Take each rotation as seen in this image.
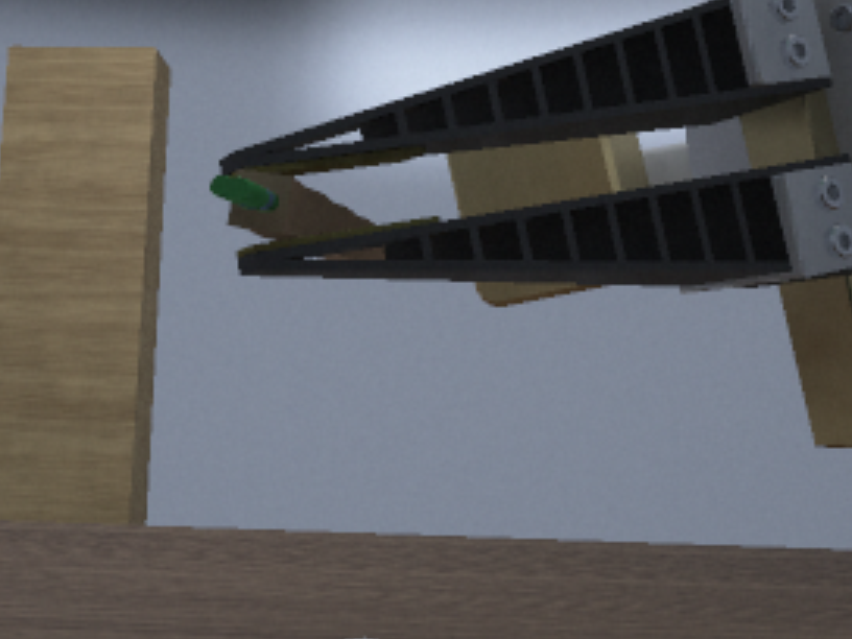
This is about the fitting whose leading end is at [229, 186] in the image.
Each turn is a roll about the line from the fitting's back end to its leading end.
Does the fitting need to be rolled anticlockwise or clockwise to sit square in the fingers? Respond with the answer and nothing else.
anticlockwise

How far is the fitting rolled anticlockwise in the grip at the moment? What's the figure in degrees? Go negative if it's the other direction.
-19
